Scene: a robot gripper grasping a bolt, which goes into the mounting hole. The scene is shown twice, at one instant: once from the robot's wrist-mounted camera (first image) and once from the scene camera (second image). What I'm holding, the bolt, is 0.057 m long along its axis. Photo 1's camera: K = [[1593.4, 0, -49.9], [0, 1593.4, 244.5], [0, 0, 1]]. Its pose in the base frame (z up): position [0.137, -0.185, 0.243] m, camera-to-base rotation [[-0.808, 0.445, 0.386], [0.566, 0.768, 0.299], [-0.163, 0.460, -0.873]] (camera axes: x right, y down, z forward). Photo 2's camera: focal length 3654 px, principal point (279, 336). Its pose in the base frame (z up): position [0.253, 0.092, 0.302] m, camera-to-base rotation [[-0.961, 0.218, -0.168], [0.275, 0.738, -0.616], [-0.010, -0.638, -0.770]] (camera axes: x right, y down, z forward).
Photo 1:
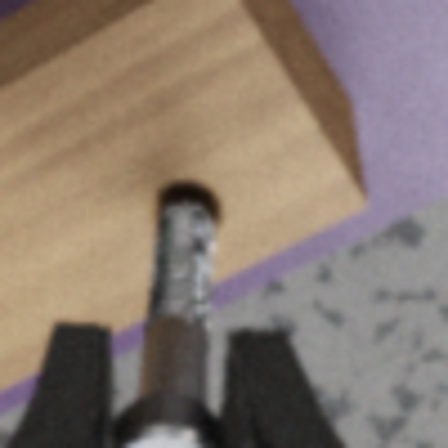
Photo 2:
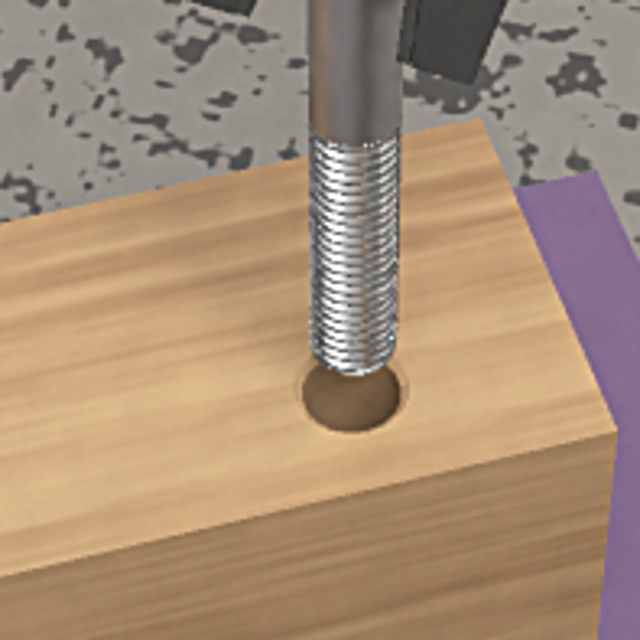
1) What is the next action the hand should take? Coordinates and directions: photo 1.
It's lined up and straight, so guide it straight in.
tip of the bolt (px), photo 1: (185, 229)
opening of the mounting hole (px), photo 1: (186, 212)
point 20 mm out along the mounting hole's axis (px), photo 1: (181, 283)
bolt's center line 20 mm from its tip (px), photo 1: (179, 303)
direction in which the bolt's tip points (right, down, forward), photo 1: [0.16, -0.46, 0.87]
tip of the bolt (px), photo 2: (353, 343)
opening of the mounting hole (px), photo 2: (351, 388)
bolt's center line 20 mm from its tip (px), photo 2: (354, 191)
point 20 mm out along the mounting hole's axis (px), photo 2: (353, 241)
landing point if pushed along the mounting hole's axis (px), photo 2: (352, 384)
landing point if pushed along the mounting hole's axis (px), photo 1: (186, 210)
